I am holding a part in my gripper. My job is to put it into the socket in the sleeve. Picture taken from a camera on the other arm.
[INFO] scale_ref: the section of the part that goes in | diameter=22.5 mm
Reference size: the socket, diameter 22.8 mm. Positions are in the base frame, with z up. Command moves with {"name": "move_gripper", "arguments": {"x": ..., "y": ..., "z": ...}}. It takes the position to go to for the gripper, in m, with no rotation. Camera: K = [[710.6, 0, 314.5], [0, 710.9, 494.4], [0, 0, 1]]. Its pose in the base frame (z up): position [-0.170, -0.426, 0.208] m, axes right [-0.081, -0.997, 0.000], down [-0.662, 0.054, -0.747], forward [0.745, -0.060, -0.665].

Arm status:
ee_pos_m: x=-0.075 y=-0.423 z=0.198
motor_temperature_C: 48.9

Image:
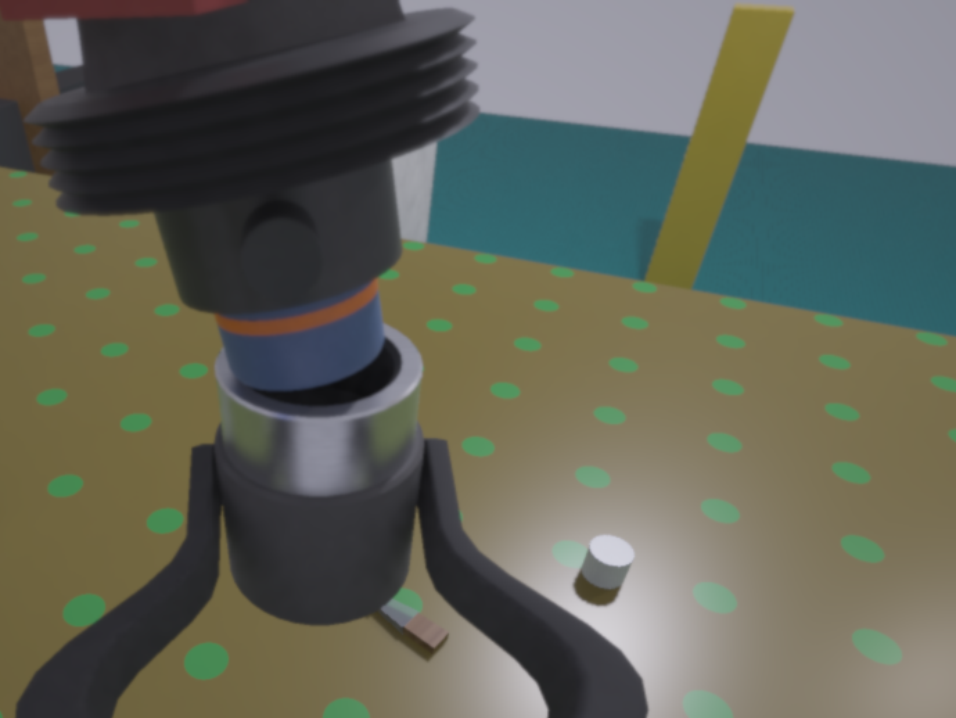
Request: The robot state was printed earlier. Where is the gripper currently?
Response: x=-0.075 y=-0.423 z=0.198

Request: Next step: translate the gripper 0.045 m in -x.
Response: {"name": "move_gripper", "arguments": {"x": -0.120, "y": -0.423, "z": 0.198}}

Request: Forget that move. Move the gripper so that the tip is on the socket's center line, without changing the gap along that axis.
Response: {"name": "move_gripper", "arguments": {"x": -0.072, "y": -0.425, "z": 0.198}}
